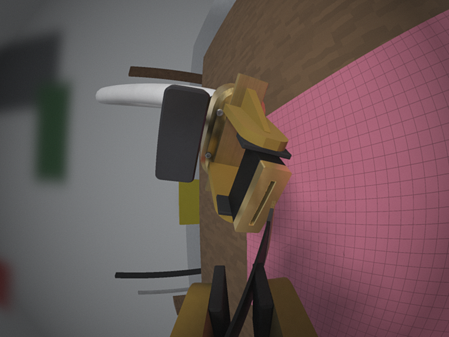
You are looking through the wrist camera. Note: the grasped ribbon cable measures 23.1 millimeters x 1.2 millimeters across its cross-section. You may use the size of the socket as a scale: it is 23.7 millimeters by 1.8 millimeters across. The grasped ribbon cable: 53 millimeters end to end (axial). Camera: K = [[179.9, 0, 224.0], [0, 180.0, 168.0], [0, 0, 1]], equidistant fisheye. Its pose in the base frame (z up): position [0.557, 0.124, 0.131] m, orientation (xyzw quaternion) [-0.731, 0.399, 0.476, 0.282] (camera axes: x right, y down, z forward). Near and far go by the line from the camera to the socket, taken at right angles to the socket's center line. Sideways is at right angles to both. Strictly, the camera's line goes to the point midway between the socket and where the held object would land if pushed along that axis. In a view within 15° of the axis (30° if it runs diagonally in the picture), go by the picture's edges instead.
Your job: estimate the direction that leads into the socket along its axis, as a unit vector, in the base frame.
[0.00, 0.98, -0.21]
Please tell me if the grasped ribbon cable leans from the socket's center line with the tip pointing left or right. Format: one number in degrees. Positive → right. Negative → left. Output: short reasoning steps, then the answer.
Tip at (270, 226)
30 mm back along its center line: (246, 303)
If it were straight, that would be at (300, 305)
The difference has a component of 47.8 px left
At about 3.93 px/mm, that's 47.8 / 3.93 = 12.2 mm
Its rear end leans asin(12.2 / 30) = 24° that way, so its tip points right
=> 24
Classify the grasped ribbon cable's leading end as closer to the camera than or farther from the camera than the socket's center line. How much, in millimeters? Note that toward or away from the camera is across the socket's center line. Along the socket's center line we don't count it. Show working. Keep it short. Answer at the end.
Tip at (270, 226), socket at (261, 205)
Gap along the axis ≈ 12.0 mm
Pushed straight in, it lands at (262, 205)
Its miss has a component of 0.2 px closer to the camera
Scale that way ≈ 1.7 px/mm
Offset = 0.2 / 1.7 = 0.1 mm
=> 0.1 mm closer
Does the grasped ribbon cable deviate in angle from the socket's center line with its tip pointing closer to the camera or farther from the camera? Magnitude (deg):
16° farther
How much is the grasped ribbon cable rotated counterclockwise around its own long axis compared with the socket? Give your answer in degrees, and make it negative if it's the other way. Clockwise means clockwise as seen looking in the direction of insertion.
20
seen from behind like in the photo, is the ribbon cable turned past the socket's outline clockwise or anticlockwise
anticlockwise
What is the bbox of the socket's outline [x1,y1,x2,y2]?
[249, 181, 275, 225]
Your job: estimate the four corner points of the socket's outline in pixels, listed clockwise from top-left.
(271, 181), (275, 182), (253, 225), (249, 224)
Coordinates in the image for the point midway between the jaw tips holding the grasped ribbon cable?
(240, 296)
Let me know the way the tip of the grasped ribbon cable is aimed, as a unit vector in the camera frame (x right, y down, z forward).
[0.37, -0.41, 0.83]
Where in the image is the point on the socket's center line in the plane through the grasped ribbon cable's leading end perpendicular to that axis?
(270, 227)
